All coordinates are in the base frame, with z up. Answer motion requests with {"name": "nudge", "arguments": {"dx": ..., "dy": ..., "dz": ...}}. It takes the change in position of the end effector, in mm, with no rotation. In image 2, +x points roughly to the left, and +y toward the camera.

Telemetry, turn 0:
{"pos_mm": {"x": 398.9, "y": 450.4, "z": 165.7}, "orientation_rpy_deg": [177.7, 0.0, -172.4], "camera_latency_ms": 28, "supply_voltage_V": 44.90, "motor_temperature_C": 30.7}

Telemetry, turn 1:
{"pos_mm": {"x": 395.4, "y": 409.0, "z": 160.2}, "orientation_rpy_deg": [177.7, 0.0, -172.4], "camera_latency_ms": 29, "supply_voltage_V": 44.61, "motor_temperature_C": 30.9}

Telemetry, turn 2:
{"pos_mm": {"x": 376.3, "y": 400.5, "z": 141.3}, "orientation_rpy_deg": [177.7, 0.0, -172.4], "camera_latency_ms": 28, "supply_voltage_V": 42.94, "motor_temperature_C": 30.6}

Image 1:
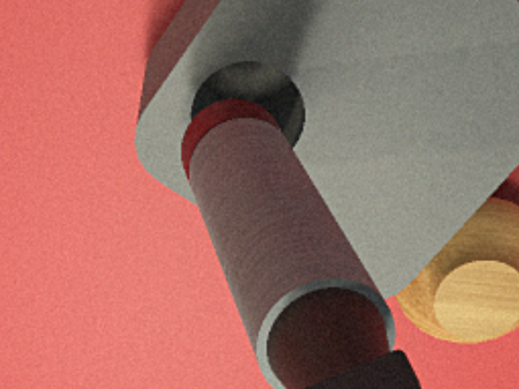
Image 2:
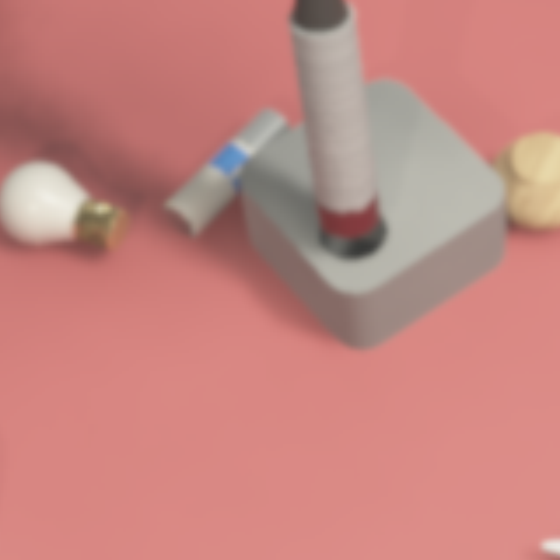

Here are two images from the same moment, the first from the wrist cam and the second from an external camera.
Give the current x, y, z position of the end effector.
{"x": 376.3, "y": 400.5, "z": 141.3}
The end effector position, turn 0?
{"x": 398.9, "y": 450.4, "z": 165.7}
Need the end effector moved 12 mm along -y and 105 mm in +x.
{"name": "nudge", "arguments": {"dx": 105.0, "dy": -12.0, "dz": 0.0}}
